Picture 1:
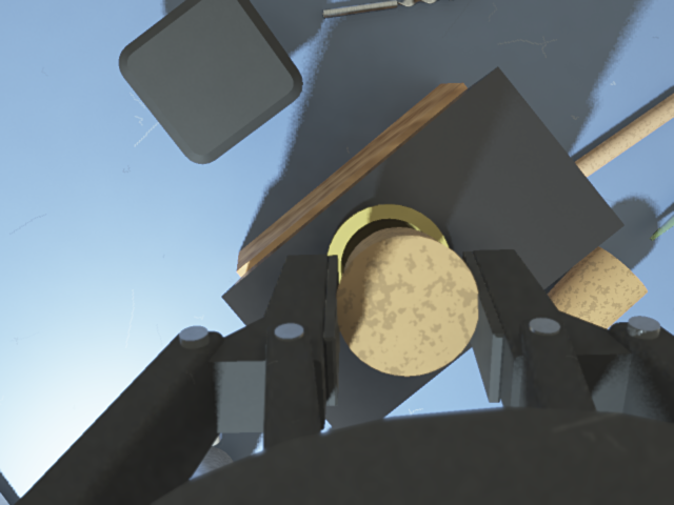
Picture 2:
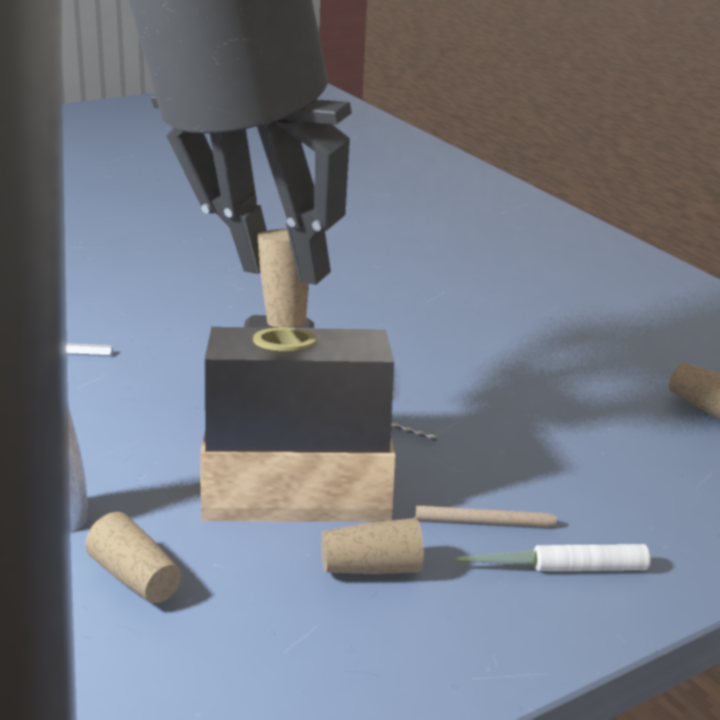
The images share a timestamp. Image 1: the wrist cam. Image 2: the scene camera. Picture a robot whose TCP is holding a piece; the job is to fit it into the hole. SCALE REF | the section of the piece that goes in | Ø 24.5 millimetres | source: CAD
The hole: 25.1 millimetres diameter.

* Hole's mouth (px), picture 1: [388, 266]
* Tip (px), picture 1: [393, 267]
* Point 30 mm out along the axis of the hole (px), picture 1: [399, 283]
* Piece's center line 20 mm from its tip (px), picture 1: [398, 281]
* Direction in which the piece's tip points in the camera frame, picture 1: [0.04, -0.12, 0.99]
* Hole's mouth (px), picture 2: [285, 337]
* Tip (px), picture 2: [286, 321]
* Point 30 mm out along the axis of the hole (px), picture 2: [285, 280]
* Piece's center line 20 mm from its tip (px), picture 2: [285, 284]
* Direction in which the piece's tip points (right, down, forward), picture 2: [0.01, 0.94, 0.34]
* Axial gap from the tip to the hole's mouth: 8.2 mm
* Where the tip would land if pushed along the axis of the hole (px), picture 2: [286, 336]
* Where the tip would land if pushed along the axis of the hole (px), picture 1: [390, 263]
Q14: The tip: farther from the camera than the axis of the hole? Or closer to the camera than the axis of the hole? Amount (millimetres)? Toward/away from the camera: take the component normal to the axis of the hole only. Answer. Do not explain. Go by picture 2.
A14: 0.3 mm farther
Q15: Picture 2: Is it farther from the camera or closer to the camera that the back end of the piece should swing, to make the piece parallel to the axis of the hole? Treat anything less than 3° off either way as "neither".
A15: neither
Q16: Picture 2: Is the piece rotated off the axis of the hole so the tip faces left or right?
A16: Right
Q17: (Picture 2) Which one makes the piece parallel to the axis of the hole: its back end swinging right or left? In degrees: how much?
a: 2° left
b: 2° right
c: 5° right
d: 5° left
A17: b
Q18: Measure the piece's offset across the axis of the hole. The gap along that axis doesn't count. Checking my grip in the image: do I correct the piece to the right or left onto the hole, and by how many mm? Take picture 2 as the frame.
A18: Left, 0.8 mm
